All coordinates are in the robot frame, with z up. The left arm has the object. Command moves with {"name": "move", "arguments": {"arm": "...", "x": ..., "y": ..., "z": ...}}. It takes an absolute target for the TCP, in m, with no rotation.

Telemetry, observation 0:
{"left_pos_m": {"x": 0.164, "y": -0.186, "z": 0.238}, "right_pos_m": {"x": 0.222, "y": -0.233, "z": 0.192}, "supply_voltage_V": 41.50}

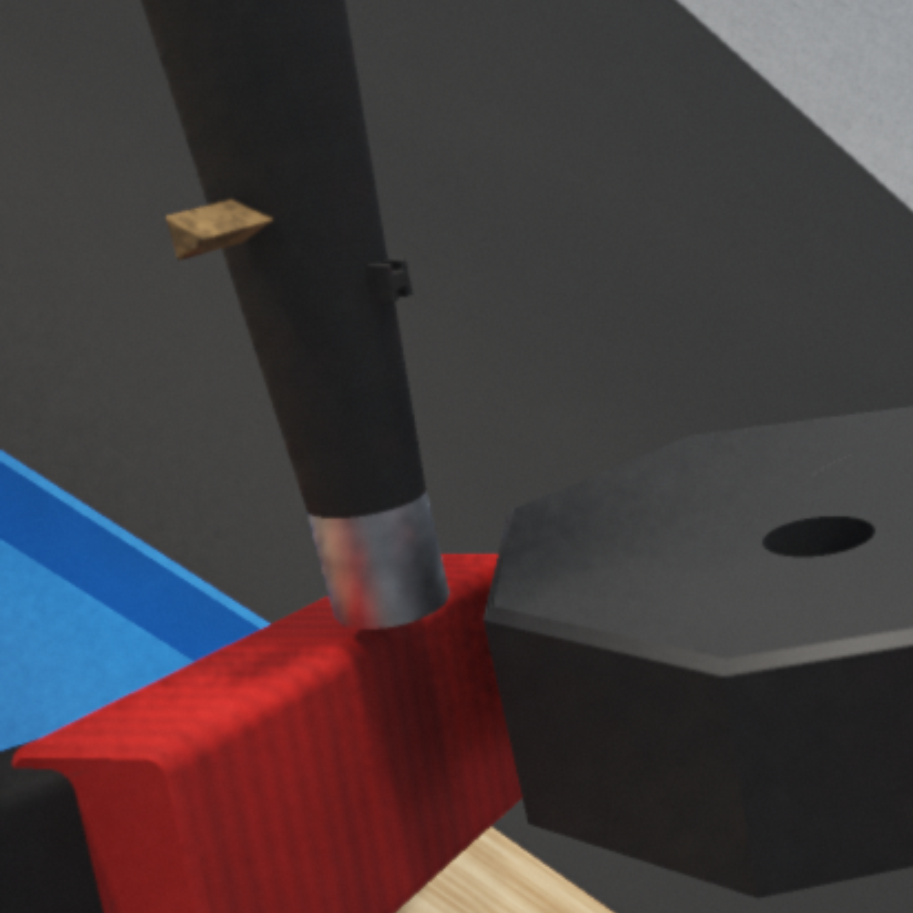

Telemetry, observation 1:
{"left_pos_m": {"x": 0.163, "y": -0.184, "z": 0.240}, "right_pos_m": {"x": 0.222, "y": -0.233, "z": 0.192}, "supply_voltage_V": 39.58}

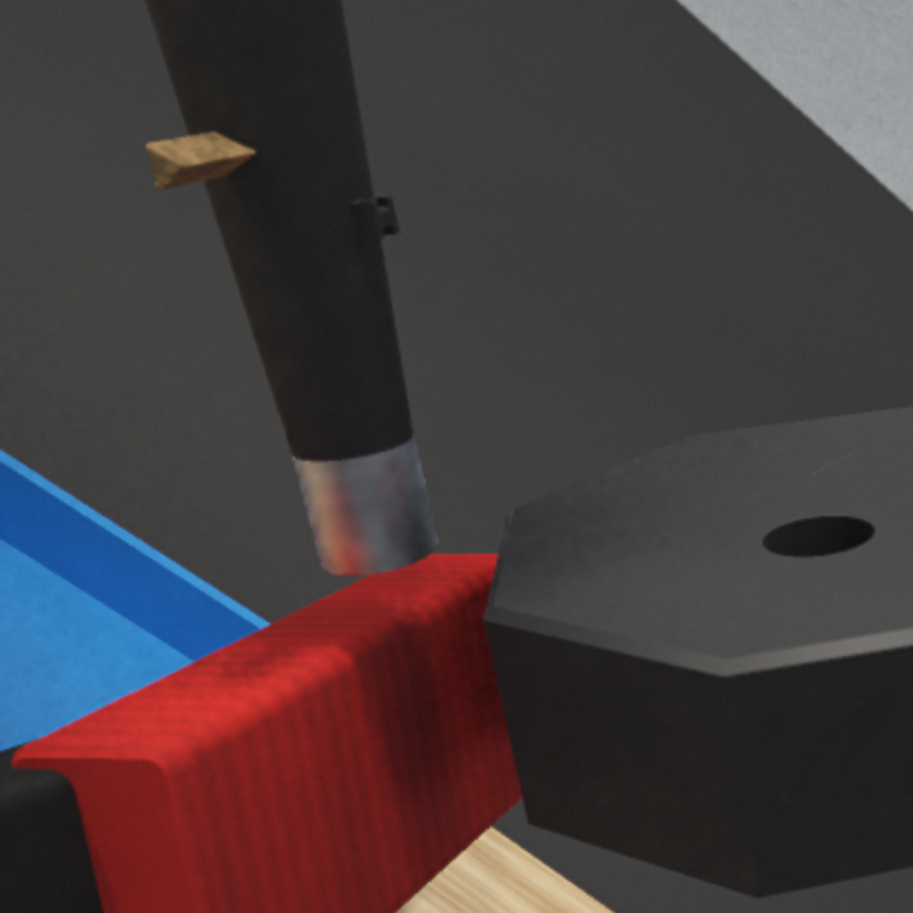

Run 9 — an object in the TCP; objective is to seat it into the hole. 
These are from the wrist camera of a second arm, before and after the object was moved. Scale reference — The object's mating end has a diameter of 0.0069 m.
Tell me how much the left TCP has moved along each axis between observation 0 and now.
{"x": -0.001, "y": 0.002, "z": 0.002}
